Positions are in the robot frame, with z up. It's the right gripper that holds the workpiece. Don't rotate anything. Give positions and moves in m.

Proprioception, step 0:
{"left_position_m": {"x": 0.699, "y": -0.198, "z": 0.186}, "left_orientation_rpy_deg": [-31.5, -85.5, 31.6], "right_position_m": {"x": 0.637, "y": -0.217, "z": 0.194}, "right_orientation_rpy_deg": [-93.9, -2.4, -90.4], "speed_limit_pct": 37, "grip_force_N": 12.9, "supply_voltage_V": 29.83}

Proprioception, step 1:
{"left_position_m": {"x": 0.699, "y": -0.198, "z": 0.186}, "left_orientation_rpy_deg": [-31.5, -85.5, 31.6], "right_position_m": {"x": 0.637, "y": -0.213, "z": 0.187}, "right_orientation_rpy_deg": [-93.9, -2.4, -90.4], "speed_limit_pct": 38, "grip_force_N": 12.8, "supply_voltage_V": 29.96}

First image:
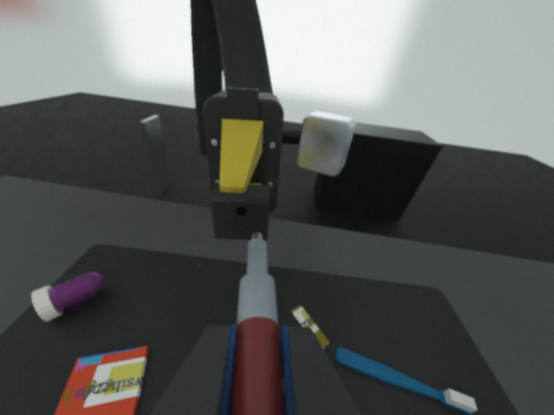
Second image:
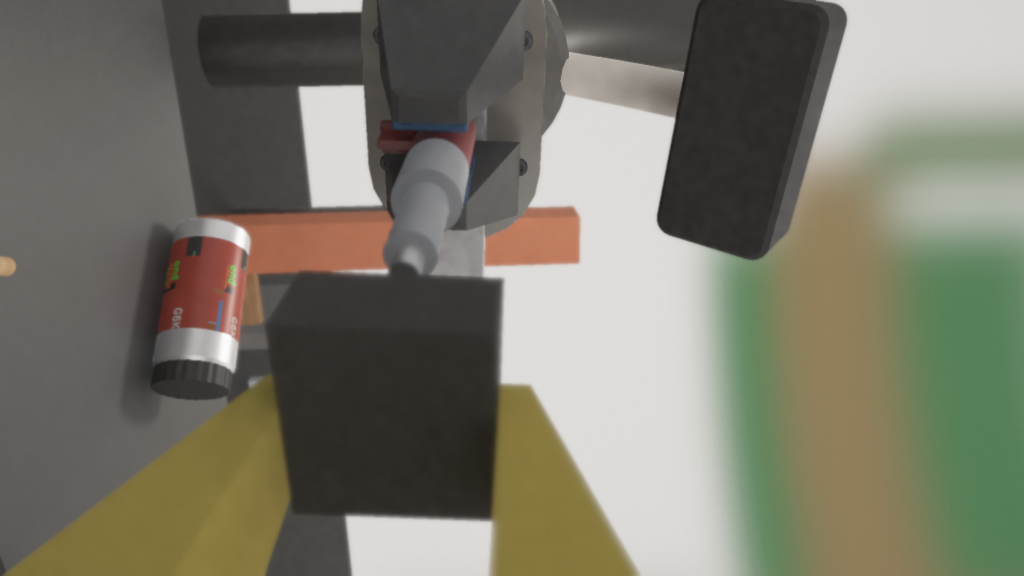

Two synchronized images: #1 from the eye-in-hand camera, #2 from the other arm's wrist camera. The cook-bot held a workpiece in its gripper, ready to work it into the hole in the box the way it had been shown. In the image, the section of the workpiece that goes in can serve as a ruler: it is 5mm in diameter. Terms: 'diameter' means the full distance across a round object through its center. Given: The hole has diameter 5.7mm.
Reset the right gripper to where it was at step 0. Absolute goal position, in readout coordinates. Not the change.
{"x": 0.637, "y": -0.217, "z": 0.194}

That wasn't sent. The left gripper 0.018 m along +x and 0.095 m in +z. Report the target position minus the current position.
{"x": 0.018, "y": 0.000, "z": 0.095}
